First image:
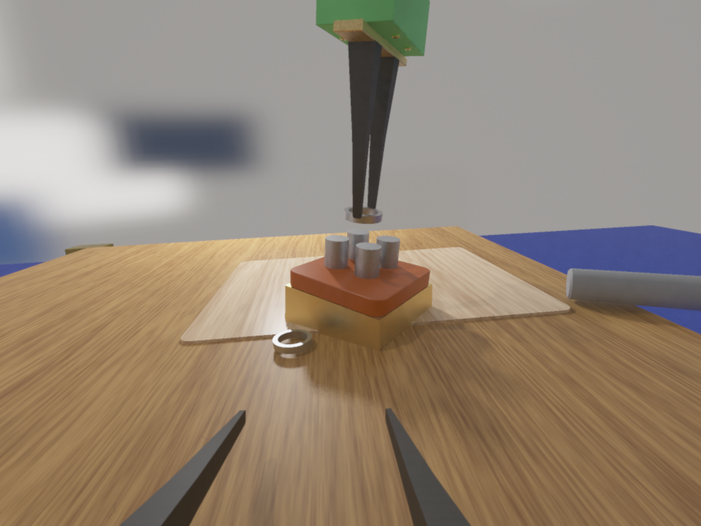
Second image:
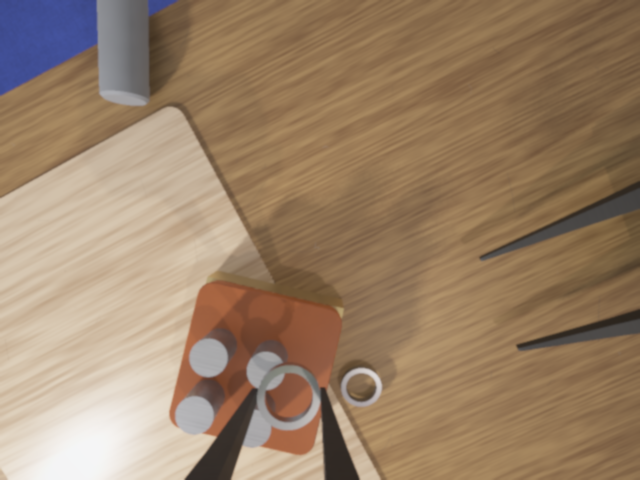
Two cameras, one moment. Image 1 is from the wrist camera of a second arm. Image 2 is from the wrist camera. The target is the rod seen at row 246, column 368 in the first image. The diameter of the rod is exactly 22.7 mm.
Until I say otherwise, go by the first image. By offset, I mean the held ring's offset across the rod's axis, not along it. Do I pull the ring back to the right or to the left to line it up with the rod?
right
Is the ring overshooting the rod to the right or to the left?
left
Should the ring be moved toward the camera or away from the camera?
away from the camera
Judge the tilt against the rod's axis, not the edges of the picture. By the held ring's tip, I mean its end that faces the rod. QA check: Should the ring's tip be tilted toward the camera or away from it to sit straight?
The tip should be tilted 3° toward the camera.
